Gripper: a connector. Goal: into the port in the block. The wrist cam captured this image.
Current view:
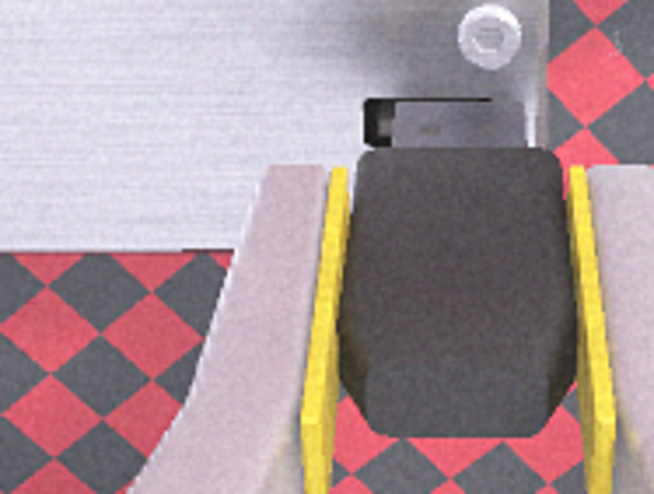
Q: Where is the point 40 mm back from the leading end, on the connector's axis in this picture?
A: (456,393)
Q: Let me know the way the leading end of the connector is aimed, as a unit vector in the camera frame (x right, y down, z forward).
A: [0.01, -0.44, 0.90]
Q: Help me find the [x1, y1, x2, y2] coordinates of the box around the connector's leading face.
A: [395, 100, 525, 143]
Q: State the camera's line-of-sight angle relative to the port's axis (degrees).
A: 25 degrees
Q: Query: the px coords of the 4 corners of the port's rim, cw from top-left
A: (362,98), (494,98), (494,145), (364,146)
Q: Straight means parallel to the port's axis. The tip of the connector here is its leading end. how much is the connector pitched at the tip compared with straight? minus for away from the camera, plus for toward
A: +4°
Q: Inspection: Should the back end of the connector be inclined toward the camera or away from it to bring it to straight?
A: The back end should be inclined 4° toward the camera.
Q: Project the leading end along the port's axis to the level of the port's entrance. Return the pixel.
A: (460,112)
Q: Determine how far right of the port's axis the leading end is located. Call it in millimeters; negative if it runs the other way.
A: 2.9
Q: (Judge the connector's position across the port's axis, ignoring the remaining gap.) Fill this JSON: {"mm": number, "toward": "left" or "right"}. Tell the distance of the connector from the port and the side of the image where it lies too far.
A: {"mm": 2.9, "toward": "right"}
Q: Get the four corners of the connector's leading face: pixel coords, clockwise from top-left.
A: (395,100), (525,100), (524,143), (396,142)
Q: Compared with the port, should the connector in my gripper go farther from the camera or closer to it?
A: It should go farther from the camera.
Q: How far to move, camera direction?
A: 1.1 mm away from the camera.
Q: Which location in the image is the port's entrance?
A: (428,122)
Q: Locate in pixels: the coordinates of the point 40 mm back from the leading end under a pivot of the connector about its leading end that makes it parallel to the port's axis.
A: (460,364)
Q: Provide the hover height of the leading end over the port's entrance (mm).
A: 2.1 mm
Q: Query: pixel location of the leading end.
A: (460,121)
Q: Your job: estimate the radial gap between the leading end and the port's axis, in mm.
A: 3.1 mm
